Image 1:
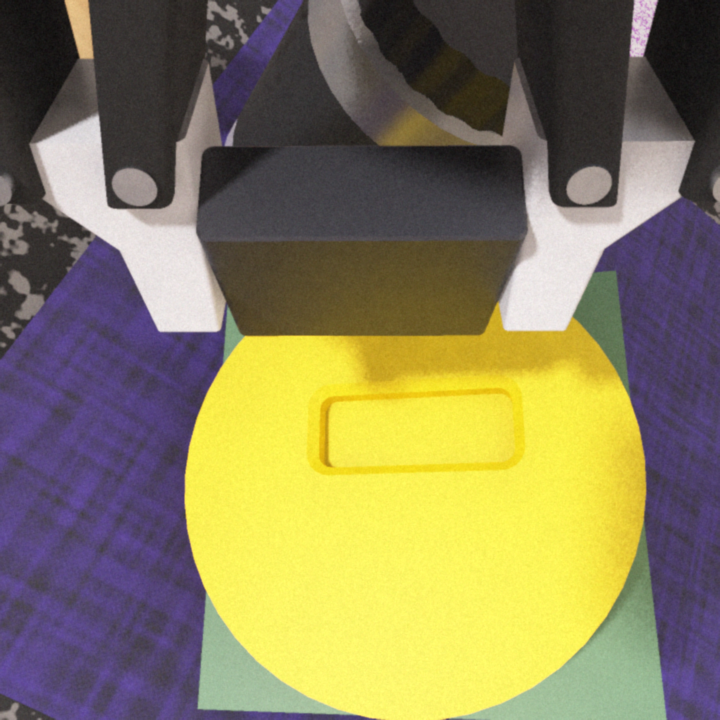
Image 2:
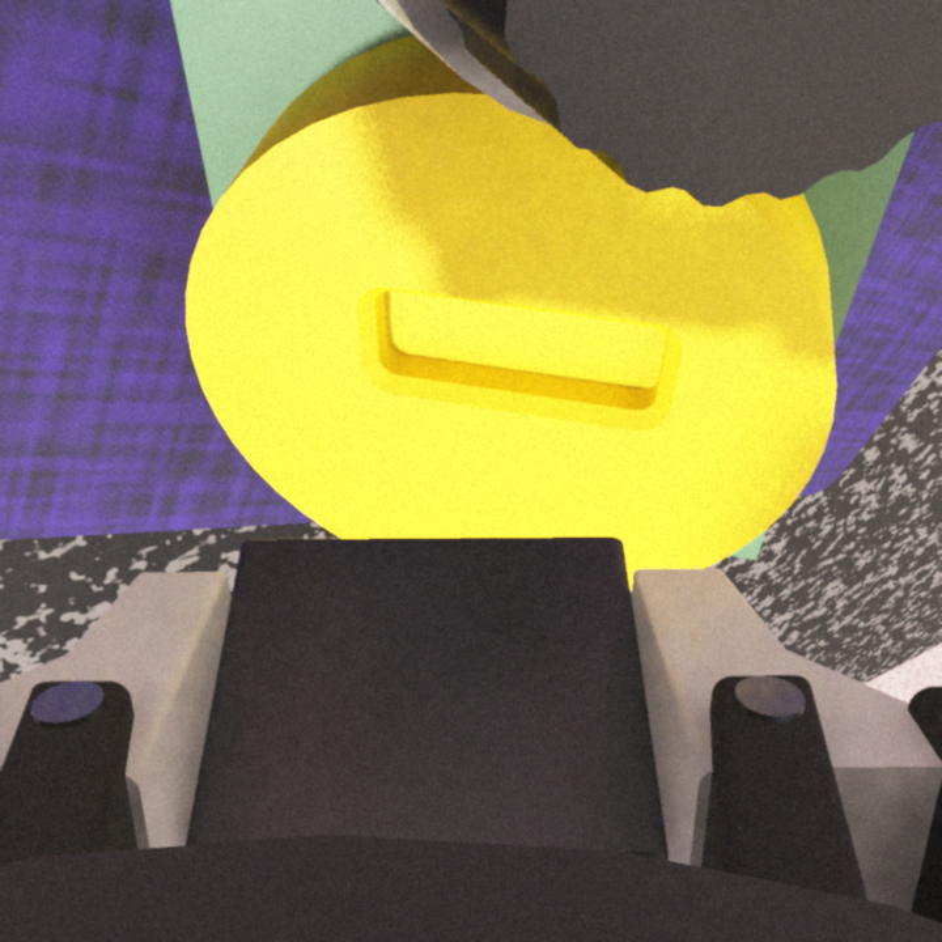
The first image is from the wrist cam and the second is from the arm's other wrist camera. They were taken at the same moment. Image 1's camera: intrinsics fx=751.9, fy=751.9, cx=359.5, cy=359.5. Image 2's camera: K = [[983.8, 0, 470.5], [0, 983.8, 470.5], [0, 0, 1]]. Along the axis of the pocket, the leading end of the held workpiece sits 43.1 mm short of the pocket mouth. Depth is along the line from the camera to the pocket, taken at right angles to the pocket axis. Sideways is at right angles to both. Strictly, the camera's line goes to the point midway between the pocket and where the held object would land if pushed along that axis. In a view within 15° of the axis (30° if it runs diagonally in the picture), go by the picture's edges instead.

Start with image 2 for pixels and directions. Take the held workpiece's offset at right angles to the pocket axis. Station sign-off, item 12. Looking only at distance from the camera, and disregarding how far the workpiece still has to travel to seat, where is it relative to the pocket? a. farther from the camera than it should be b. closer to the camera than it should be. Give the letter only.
b

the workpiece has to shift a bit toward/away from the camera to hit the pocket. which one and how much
away, 8.5 mm

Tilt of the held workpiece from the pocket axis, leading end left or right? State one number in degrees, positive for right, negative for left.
-12

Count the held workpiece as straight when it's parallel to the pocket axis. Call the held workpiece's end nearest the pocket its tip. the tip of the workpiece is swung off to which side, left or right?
left

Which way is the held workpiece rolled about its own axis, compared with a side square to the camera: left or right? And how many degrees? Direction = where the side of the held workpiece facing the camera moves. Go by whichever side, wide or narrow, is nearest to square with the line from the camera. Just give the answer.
2° left

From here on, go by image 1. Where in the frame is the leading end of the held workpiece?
(362, 298)

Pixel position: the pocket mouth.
(412, 425)

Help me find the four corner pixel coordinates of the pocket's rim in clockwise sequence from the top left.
(317, 394), (511, 383), (515, 459), (315, 465)

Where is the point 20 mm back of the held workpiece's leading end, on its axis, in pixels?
(361, 234)

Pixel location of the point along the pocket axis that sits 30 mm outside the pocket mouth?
(384, 380)

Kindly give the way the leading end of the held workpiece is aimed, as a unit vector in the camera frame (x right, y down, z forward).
[0.00, 0.32, 0.95]

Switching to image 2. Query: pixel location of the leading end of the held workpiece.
(434, 573)

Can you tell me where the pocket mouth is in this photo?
(514, 361)

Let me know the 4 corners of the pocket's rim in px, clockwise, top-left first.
(369, 297), (669, 338), (652, 422), (376, 381)

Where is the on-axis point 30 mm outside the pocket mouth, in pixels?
(469, 530)

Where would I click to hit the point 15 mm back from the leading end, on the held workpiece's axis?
(431, 710)

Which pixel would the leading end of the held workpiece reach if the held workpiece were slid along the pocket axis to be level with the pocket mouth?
(509, 308)

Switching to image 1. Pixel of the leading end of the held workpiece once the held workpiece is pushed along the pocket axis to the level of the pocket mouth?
(406, 383)

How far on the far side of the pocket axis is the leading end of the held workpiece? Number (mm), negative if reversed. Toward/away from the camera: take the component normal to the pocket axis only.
8.2

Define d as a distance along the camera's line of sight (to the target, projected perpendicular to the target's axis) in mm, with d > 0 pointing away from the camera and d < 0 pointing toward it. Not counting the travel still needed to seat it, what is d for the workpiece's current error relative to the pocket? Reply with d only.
8.2
